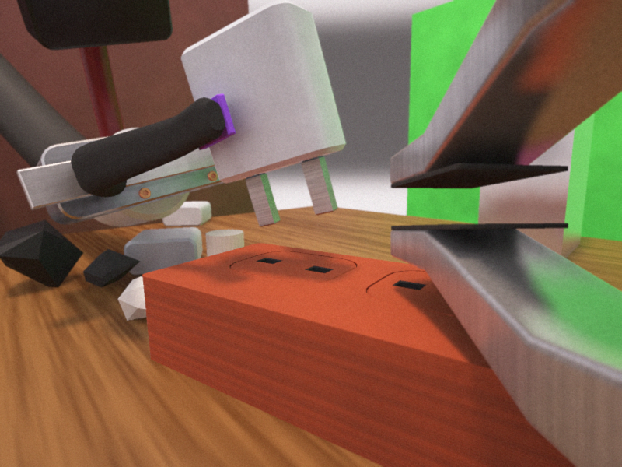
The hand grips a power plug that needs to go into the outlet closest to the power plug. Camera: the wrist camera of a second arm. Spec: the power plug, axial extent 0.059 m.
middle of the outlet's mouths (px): (293, 264)
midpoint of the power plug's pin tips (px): (297, 218)
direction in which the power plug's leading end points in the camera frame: [0.27, 0.95, 0.16]
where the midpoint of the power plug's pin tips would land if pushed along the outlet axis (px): (298, 270)
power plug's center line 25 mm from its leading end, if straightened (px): (295, 139)
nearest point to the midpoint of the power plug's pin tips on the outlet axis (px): (291, 215)

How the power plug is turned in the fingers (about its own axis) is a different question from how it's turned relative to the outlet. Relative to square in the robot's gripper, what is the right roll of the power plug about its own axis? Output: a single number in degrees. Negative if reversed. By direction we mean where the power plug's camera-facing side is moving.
22.0

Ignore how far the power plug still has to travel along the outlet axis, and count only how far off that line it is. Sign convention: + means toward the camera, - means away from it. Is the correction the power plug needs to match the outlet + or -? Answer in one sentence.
The correction is -.

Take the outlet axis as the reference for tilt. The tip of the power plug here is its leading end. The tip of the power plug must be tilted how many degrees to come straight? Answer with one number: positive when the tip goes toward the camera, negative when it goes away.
-1.7°

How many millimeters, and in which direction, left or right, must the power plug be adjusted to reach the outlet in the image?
1.8 mm, left

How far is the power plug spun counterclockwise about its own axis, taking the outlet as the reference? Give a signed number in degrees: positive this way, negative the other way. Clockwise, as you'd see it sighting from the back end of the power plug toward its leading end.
7.6

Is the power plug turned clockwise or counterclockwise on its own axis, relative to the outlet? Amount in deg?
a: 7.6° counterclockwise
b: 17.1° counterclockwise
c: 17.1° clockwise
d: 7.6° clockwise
a
